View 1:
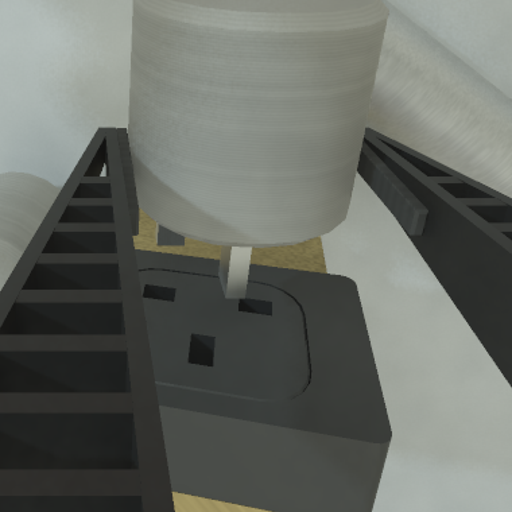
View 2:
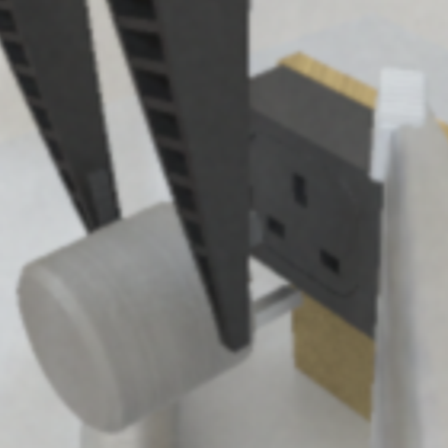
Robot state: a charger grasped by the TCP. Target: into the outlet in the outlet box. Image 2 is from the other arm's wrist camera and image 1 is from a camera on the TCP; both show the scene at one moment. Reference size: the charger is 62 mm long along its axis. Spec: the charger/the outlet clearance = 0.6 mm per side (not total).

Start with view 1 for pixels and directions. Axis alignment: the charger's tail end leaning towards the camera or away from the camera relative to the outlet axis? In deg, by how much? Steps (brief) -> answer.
If it were straight, the charger would be seen about 56° from end-on
It's seen about 55° from end-on
Its tail end leans 56 - 55 = 1° towards the camera, so its tip points away from the camera
Answer: Towards, 1 degree
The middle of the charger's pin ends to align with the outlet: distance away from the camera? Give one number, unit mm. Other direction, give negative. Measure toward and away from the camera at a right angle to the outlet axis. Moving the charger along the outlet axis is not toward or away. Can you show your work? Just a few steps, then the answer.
View 1: tip at [224, 266], outlet at [204, 326]
View 2: tip at [262, 250], outlet at [300, 214]
Let g be the gap along the axis, d the offset away from view 1's camera, and s the offset to the right in view 1
s ≈ 3.0 mm
In view 1 it looks 13.2 mm out along the axis: 0.77 g + 0.63 d - 0.01 s = 13.2
In view 2 it looks 3.7 mm across the axis (down is positive): 0.74 d - 0.67 s = 3.7
Solving: g = 10.9 mm, d = 7.7 mm
Answer: -7.7
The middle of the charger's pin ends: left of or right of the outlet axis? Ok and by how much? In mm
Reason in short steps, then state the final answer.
Tip at [224, 266], outlet at [204, 326]
Gap along the axis ≈ 10.8 mm
Pushed straight in, it lands at [220, 306]
Its miss has a component of 13.9 px right
Scale that way ≈ 4.58 px/mm
Offset = 13.9 / 4.58 = 3.0 mm
Answer: Right, 3.0 mm
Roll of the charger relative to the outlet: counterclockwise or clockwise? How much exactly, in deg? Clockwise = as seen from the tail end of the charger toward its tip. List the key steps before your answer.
Across its tip, its midline runs from [160, 266] to [287, 267]
Matched to the outlet, that would run from [160, 258] to [290, 275]
So it's rolled about 13° counterclockwise
Answer: Counterclockwise, 13 degrees
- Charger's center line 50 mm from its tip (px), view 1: [249, 49]
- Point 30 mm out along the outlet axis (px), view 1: [215, 207]
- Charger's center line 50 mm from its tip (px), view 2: [101, 332]
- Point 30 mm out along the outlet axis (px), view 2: [209, 262]
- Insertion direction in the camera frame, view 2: [0.69, -0.37, 0.62]
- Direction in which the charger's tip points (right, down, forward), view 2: [0.70, -0.36, 0.62]
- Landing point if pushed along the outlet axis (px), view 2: [294, 233]
